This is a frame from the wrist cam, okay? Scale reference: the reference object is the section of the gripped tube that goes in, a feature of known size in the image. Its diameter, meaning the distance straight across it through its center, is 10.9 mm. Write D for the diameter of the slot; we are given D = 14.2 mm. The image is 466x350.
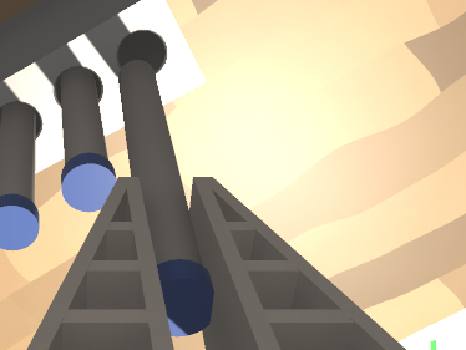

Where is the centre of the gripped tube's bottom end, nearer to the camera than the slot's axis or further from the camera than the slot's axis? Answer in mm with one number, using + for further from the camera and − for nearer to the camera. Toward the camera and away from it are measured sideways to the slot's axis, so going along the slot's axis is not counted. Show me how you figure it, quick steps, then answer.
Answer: Tip at (136, 76), slot at (141, 54)
Gap along the axis ≈ 3.1 mm
Pushed straight in, it lands at (135, 72)
Its miss has a component of 14.4 px further from the camera
Scale that way ≈ 3.2 px/mm
Offset = 14.4 / 3.2 = 4.5 mm
Answer: 4.5

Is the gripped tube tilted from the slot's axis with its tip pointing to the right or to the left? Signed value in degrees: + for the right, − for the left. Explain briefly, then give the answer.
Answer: Tip at (136, 76)
50 mm back along its center line: (151, 156)
If it were straight, that would be at (160, 156)
The difference has a component of 8.5 px to the left
At about 4.29 px/mm, that's 8.5 / 4.29 = 2.0 mm
Its back end leans asin(2.0 / 50) = 2° that way, so its tip points to the right
Answer: 2
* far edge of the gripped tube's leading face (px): (141, 91)
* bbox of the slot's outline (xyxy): [117, 31, 165, 77]
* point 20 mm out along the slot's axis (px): (150, 80)
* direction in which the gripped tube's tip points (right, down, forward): [0.00, -0.57, 0.82]
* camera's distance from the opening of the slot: 21.5 cm
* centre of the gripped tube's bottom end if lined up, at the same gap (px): (143, 58)
